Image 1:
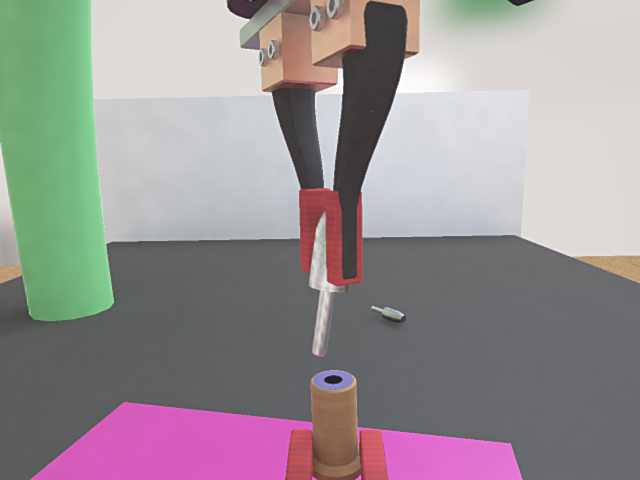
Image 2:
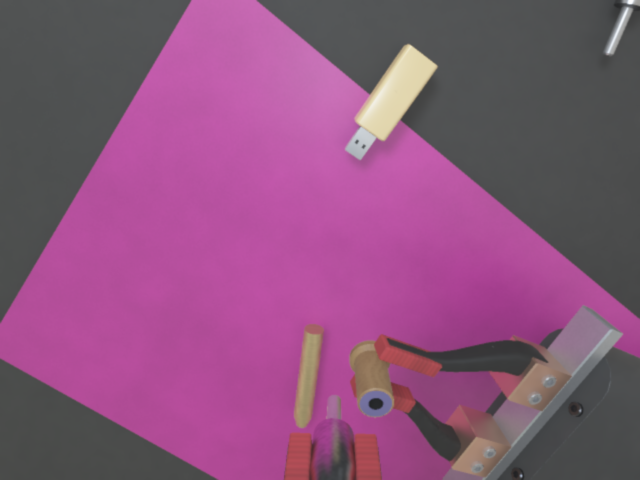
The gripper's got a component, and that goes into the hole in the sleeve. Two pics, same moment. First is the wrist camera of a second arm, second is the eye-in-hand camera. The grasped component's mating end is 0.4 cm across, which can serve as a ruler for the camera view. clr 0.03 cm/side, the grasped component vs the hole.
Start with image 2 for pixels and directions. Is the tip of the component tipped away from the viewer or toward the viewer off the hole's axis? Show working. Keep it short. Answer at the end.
If it were straight, the component would be seen about 41° from end-on
It's seen about 29° from end-on
Its tail end leans 41 - 29 = 12° toward the viewer, so its tip points away from the viewer
Answer: Away

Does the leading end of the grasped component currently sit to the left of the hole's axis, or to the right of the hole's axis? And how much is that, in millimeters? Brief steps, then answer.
Tip at [334, 400], hole at [375, 403]
Gap along the axis ≈ 1.0 mm
Pushed straight in, it lands at [334, 397]
Its miss has a component of 41.0 px to the left
Scale that way ≈ 3.38 px/mm
Offset = 41.0 / 3.38 = 12.1 mm
Answer: 12.1 mm left

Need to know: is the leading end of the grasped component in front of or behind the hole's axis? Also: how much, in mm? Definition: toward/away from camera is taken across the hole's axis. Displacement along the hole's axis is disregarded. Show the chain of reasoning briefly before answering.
Image 2: tip at [334, 400], hole at [375, 403]
Image 1: tip at [318, 354], hole at [333, 379]
Let g be the gap along the axis, d the offset away from image 2's camera, and s the offset to the right in image 2
s ≈ -12.1 mm
In image 2 it looks -2.2 mm out along the axis: 0.67 g + 0.74 d + 0.05 s = -2.2
In image 1 it looks 6.4 mm out along the axis: 0.89 g - 0.24 d - 0.39 s = 6.4
Solving: g = 1.1 mm, d = -3.1 mm
Answer: 3.1 mm in front
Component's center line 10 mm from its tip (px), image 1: [323, 317]
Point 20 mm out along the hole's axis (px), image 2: [383, 459]
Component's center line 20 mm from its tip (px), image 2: [333, 441]
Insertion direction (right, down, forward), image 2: [0.02, -0.36, 0.93]
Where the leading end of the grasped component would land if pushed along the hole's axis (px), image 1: [318, 358]

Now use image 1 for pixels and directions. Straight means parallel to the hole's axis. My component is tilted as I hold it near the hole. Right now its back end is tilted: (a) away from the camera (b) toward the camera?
a

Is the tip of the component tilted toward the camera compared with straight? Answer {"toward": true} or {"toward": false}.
{"toward": true}

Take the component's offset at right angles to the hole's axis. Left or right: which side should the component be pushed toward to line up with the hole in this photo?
right

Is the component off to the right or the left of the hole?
It's off to the left.
